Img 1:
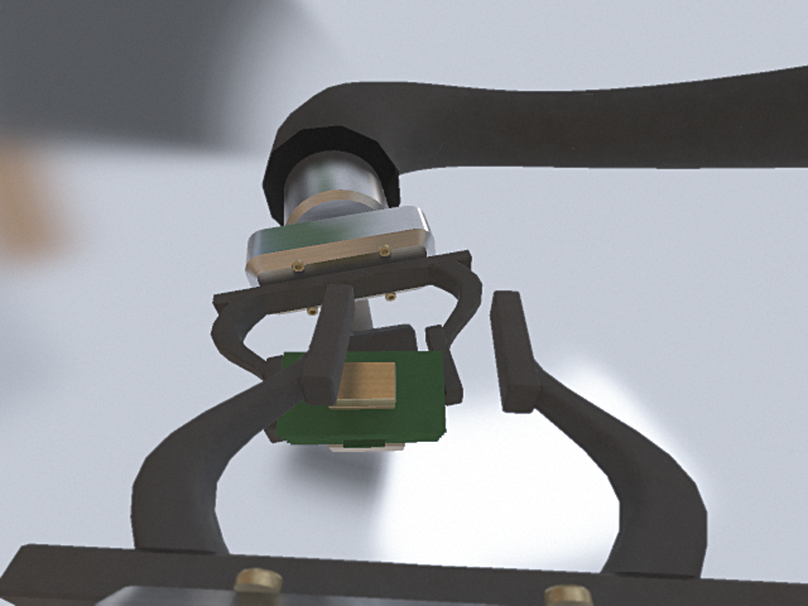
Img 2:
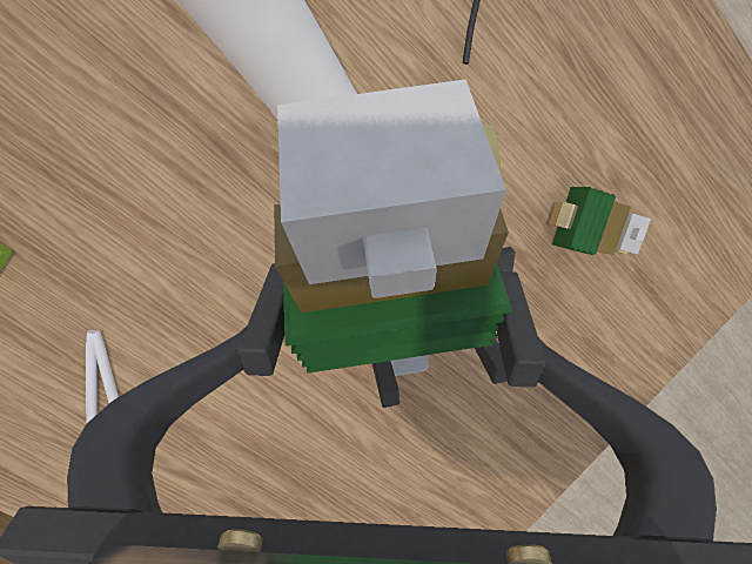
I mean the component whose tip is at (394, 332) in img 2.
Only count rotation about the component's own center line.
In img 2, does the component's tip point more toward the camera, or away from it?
Away
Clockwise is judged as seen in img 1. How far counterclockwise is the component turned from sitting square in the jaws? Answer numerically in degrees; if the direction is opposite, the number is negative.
-10.6
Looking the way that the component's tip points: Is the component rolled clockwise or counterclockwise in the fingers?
Counterclockwise
